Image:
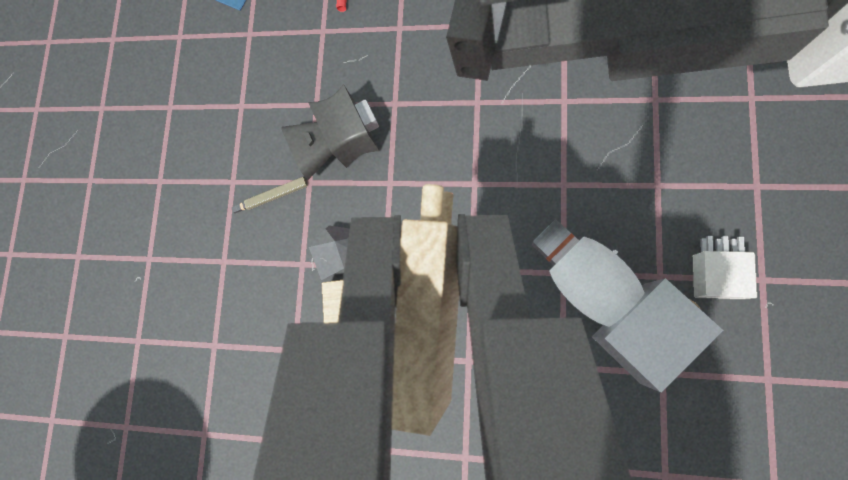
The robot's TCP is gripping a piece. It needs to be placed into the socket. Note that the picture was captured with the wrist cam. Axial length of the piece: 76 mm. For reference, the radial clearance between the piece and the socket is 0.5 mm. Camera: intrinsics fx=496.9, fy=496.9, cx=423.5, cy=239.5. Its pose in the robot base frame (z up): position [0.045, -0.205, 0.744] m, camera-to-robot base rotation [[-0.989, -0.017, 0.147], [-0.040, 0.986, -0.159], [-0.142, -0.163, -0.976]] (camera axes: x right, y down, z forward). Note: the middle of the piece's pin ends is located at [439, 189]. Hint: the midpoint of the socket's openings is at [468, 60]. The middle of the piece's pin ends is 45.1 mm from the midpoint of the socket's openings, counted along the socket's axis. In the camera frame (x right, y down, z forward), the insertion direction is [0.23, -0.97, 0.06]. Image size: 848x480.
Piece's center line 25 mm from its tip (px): [433, 262]
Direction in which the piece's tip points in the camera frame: [0.08, -1.00, 0.01]
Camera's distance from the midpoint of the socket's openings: 18.1 cm
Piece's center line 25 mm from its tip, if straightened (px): [422, 260]
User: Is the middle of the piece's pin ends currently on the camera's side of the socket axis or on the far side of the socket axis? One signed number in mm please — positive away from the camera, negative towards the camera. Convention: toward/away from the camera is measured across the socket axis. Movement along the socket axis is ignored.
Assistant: 2.0
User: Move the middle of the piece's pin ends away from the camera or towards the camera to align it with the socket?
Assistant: Towards
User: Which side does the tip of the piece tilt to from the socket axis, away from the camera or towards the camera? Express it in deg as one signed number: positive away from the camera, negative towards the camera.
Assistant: -3
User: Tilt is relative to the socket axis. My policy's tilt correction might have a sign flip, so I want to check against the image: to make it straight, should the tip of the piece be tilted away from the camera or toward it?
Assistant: The tip should be tilted away from the camera.
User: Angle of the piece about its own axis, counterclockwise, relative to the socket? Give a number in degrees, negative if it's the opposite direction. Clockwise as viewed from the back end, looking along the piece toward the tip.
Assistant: 2
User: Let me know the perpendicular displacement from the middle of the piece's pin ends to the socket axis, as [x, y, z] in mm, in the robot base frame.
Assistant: [0.0, 0.1, 2.0]
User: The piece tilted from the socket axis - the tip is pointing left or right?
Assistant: Left
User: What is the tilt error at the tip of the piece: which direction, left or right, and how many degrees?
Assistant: Left, 9°
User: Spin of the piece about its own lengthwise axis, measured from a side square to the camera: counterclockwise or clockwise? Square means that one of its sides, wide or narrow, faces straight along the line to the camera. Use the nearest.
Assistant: Counterclockwise
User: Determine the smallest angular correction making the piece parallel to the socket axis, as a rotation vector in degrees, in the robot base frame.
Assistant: [4, -1, -8]
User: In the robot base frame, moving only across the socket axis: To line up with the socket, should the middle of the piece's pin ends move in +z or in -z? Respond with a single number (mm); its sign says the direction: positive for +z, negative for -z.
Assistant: 2.0
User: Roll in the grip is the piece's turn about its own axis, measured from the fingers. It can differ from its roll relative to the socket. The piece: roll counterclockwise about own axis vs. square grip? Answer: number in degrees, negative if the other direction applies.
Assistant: 14
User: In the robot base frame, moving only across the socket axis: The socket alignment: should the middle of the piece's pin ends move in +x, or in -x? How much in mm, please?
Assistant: 0.0 mm
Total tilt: 9°
